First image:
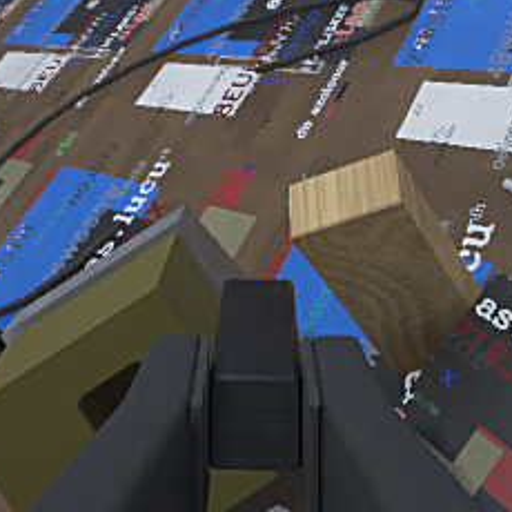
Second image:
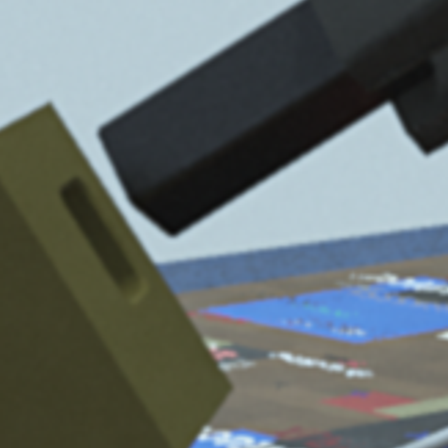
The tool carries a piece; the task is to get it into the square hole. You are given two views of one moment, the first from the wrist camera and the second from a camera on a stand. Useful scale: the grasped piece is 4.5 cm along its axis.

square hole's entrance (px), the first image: [131, 414]
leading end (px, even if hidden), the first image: [258, 313]
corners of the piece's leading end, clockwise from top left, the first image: [226, 281], [290, 281], [290, 345], [226, 345]
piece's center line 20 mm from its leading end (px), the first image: [257, 355]
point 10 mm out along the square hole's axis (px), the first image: [122, 440]
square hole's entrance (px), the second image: [104, 239]
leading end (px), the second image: [132, 185]
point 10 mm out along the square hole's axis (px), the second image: [169, 198]
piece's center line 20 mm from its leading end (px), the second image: [253, 109]
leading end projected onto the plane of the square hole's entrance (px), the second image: [131, 185]
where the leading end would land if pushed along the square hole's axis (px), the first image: [258, 313]

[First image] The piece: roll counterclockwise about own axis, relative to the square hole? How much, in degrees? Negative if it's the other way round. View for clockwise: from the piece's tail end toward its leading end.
-33

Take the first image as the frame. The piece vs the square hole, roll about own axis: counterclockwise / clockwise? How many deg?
33 degrees clockwise

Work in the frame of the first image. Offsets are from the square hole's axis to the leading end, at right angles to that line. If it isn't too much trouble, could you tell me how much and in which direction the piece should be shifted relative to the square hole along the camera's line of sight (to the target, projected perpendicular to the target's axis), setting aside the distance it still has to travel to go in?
25.6 mm away from the camera

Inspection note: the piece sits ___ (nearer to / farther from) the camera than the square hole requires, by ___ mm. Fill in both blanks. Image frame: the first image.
Nearer to, 25.6 mm

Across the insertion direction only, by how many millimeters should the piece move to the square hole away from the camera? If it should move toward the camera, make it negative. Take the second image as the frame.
-33.3 mm

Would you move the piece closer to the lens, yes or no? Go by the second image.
Yes

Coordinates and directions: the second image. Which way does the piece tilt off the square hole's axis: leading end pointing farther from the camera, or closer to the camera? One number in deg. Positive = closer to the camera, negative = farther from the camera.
0
